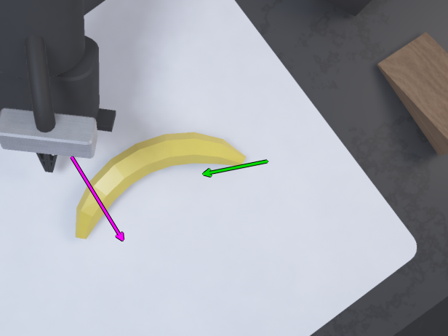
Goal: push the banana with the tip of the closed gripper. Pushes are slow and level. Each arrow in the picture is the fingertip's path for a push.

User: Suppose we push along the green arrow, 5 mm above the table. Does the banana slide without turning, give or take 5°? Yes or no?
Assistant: Yes
